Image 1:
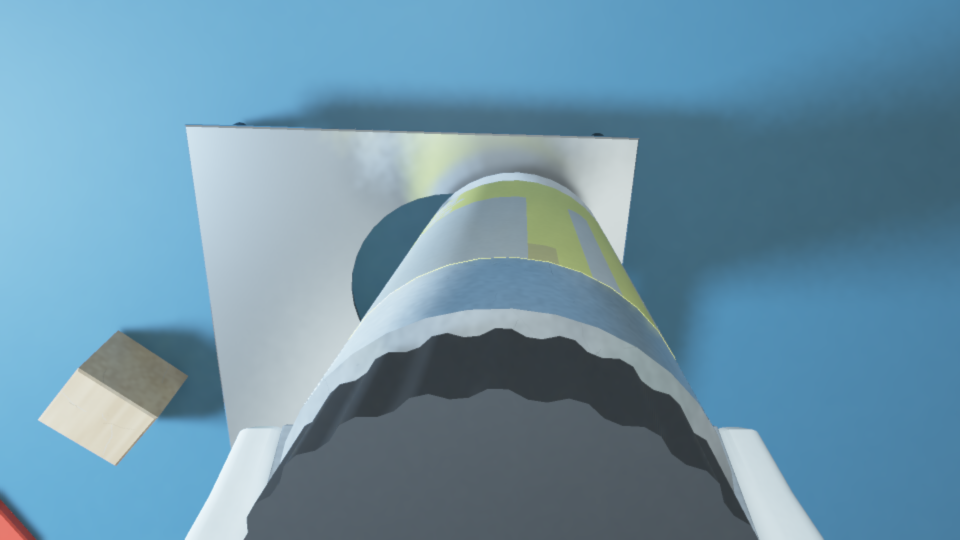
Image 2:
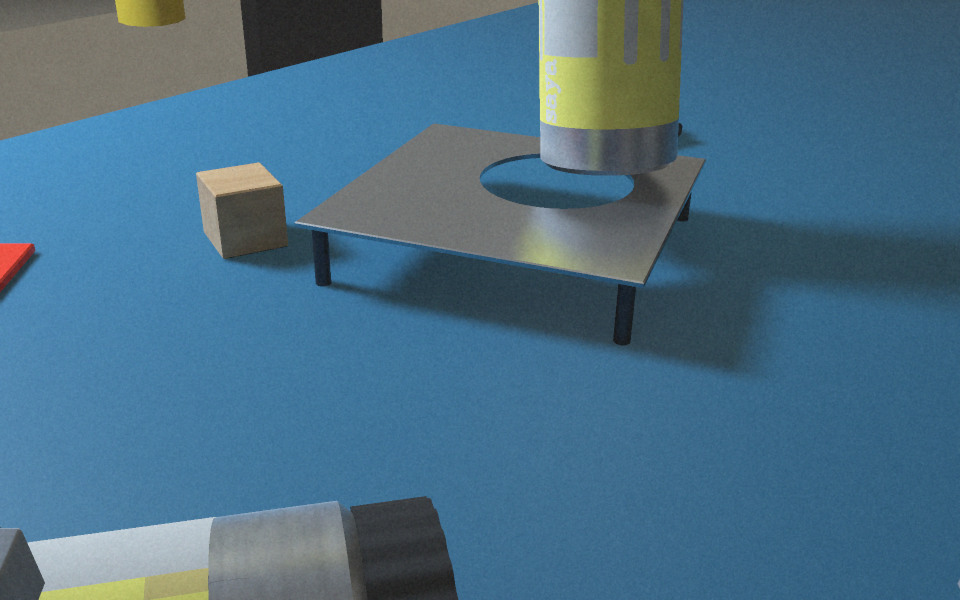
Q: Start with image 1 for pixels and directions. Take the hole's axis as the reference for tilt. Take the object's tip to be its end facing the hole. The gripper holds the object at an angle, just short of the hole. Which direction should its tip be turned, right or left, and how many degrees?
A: Left, 5 degrees

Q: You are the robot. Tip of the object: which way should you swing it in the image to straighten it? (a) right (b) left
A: b

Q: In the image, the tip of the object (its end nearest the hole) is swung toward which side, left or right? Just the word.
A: right

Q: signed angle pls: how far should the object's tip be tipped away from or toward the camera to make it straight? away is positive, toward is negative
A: -7°

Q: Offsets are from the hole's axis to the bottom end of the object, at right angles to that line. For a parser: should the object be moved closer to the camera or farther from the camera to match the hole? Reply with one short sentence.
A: It should be moved farther from the camera.

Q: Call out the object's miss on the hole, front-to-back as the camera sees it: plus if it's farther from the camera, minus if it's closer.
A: -8.3 mm

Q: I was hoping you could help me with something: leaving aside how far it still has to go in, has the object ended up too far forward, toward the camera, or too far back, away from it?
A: forward

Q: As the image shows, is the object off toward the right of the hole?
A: Yes

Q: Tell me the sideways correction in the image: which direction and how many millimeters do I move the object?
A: Left, 16.2 mm

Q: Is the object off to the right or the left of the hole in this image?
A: The right
